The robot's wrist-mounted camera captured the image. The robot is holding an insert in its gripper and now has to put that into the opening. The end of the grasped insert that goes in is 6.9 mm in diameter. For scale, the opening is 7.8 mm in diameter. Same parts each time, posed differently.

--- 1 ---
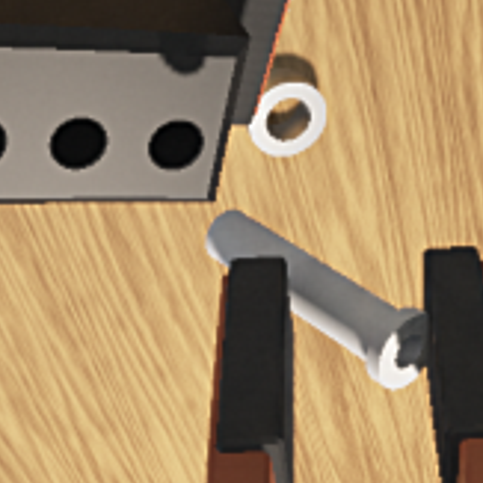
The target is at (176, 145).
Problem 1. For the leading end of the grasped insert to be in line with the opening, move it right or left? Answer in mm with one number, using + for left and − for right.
1

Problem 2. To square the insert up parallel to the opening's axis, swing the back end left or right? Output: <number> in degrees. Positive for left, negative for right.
21

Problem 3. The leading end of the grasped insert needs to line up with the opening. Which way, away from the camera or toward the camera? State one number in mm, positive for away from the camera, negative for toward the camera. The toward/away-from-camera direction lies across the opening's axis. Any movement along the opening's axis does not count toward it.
-1
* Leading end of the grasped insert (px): (226, 234)

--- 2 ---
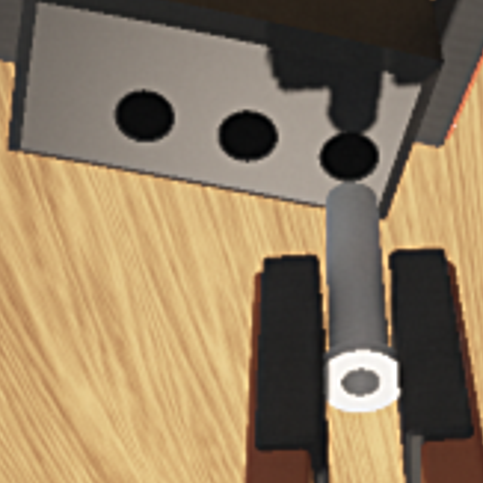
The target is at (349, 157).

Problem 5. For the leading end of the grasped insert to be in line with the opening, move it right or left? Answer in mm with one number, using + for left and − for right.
0

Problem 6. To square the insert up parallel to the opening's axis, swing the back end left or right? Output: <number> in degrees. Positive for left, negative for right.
0

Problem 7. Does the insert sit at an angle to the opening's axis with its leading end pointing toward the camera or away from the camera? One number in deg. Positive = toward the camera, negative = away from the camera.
0

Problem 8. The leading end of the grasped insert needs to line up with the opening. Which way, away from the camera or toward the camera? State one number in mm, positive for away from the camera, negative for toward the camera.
0
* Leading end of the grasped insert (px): (351, 203)

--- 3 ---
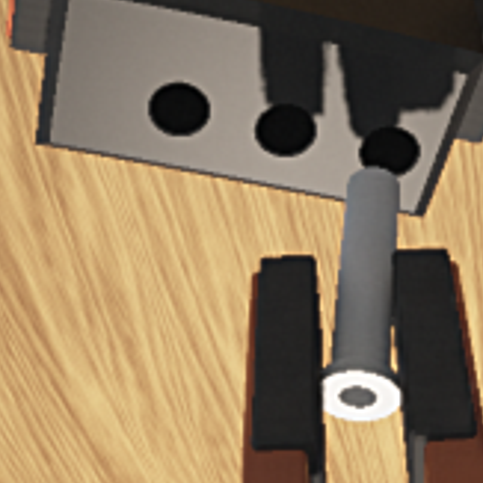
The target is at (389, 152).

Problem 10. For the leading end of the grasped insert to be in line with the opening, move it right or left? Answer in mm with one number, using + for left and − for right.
-2

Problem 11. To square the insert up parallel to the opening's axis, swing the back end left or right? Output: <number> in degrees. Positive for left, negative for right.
-6

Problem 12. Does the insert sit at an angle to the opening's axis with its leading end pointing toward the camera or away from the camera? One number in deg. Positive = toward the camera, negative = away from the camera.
9

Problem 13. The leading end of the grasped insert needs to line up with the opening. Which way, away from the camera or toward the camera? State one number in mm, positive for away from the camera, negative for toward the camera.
0
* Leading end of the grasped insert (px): (373, 186)

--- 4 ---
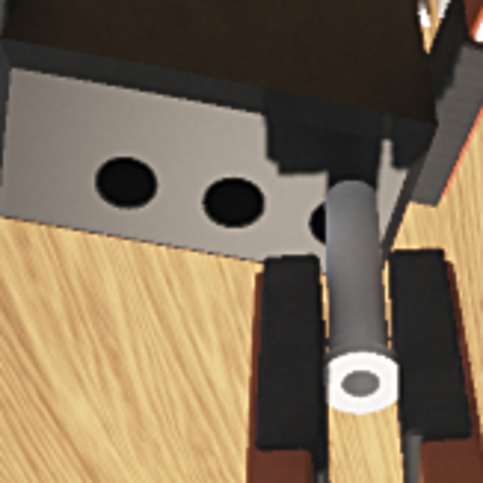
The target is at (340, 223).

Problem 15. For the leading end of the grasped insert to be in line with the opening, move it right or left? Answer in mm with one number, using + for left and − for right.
2

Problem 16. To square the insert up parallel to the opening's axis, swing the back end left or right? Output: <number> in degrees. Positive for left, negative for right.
0

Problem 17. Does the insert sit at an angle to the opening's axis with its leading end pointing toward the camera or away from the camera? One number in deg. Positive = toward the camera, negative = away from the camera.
0

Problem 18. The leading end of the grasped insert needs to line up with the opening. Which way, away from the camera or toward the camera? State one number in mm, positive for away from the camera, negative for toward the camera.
4
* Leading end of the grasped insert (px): (351, 201)

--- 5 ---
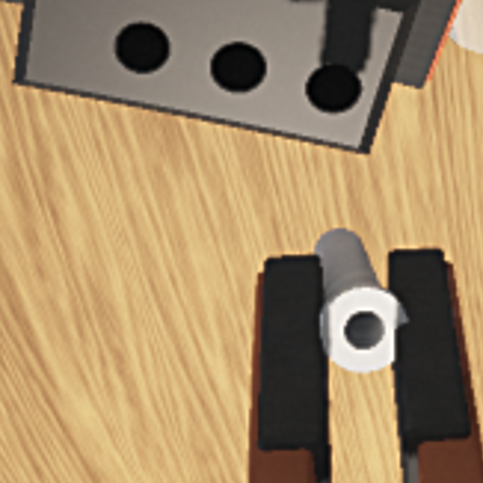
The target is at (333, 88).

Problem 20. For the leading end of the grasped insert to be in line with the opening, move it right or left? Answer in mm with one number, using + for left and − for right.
0

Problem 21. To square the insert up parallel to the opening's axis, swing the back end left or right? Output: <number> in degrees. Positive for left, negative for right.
4

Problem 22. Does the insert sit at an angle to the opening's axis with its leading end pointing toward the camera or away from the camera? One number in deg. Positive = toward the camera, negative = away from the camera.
-21

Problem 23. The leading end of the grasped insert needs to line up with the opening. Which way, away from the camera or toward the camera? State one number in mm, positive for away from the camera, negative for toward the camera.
-12
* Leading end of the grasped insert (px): (339, 252)

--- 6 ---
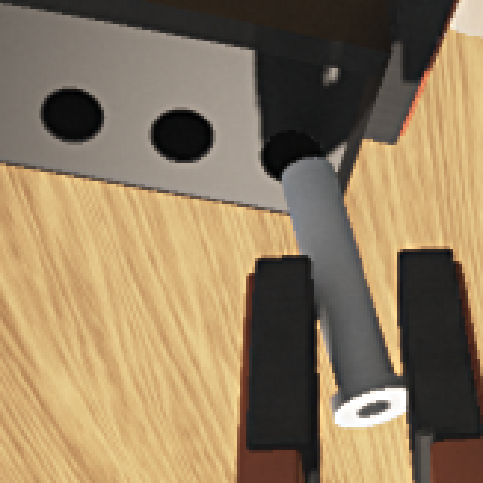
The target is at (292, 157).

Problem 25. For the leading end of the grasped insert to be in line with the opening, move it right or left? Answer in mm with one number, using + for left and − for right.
2

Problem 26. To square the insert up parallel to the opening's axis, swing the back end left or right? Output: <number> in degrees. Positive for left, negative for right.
13

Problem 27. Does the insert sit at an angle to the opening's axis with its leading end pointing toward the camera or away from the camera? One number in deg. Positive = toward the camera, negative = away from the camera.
19
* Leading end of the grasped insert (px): (307, 174)

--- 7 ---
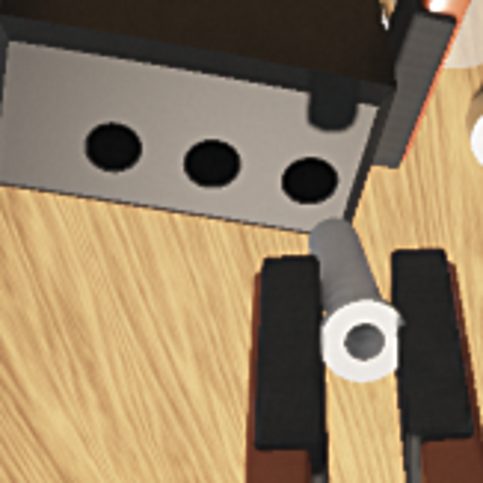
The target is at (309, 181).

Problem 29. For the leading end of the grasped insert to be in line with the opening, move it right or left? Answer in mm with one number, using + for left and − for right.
3

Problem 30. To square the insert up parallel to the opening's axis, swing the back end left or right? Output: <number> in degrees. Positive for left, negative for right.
4

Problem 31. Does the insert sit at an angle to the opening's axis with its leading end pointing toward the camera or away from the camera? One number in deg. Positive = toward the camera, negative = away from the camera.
-18

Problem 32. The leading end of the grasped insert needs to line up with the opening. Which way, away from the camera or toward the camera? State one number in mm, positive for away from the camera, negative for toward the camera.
0
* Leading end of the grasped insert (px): (333, 242)
